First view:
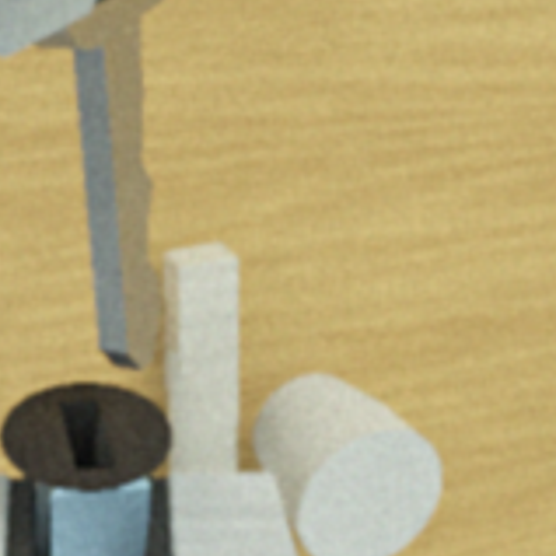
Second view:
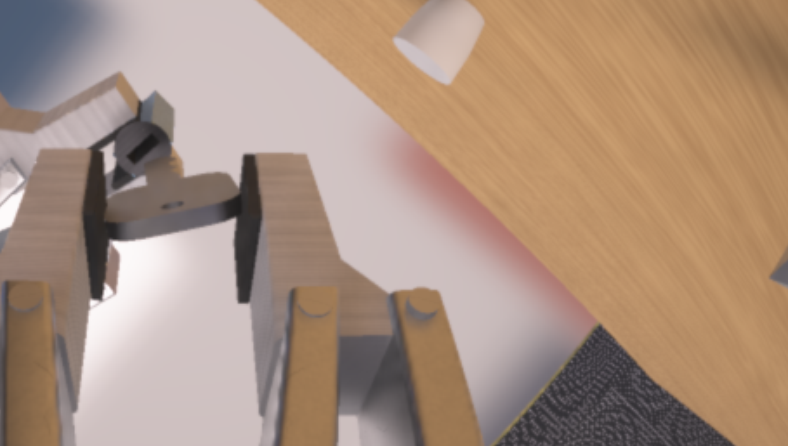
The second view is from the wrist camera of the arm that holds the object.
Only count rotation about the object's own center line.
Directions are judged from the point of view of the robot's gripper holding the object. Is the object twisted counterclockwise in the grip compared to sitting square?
yes
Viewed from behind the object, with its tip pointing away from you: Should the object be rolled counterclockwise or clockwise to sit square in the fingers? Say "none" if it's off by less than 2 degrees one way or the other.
clockwise
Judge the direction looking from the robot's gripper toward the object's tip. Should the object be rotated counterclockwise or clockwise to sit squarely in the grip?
clockwise
